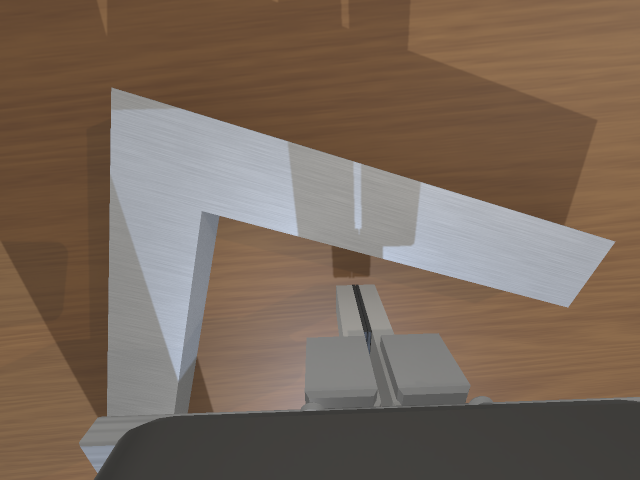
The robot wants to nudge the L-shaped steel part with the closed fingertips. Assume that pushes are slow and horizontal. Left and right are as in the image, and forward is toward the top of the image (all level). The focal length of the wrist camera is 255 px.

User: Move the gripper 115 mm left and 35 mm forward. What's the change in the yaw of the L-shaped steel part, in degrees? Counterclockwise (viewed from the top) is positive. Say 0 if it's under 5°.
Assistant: 0
